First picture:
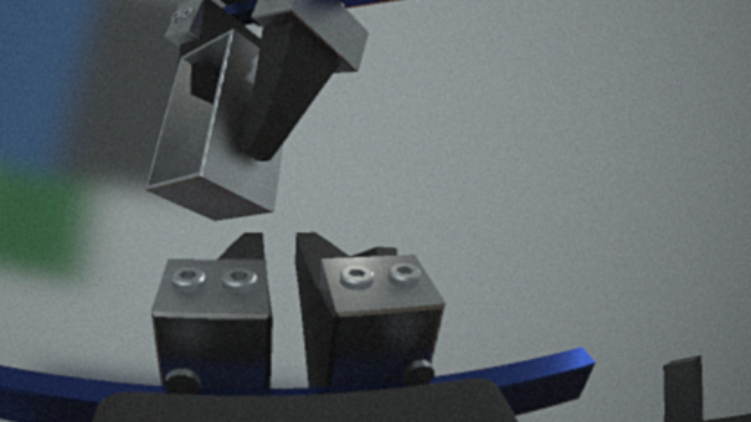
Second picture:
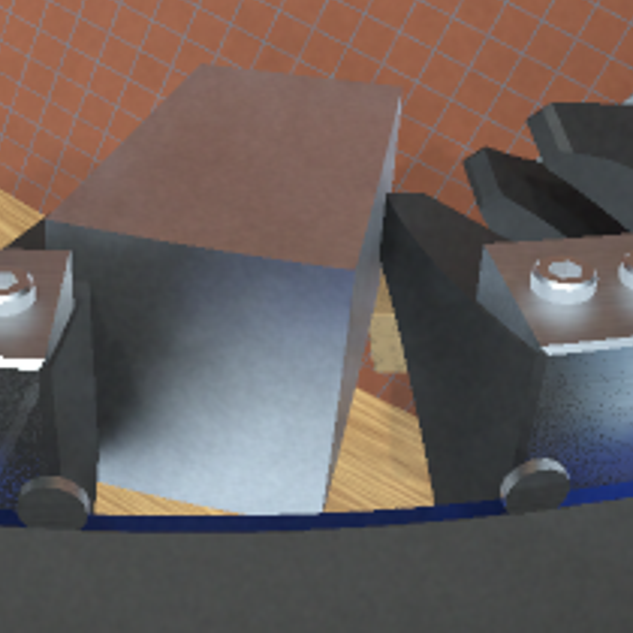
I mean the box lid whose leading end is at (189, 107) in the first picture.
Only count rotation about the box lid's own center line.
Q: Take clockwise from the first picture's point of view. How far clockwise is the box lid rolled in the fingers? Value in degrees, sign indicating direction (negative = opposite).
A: -16
